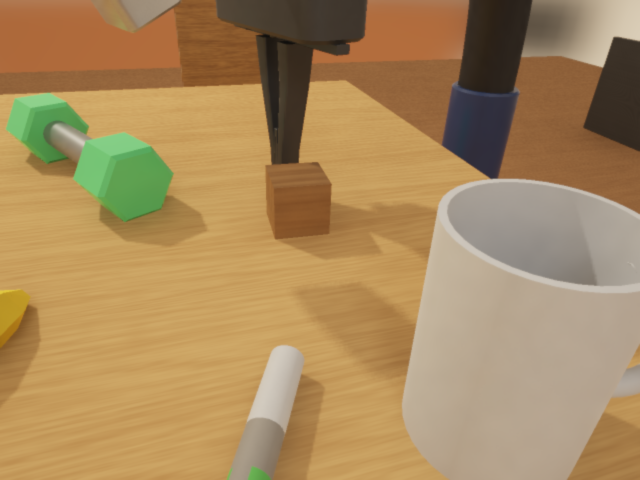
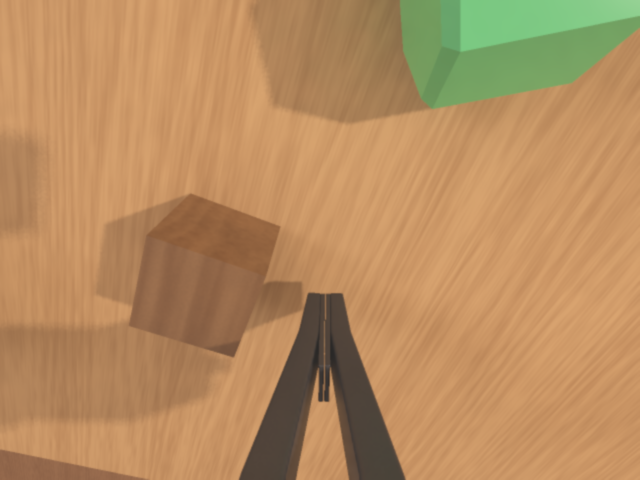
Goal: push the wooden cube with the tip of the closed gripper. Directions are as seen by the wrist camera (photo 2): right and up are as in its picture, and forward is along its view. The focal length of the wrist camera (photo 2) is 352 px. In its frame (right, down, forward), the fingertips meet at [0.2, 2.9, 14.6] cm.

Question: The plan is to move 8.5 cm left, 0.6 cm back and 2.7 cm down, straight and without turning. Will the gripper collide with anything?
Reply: Yes.

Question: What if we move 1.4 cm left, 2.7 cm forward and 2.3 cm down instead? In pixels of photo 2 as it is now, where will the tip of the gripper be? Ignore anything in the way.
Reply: [296, 344]

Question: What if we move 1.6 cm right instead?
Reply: [362, 309]

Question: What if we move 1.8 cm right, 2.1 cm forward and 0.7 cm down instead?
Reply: [362, 315]
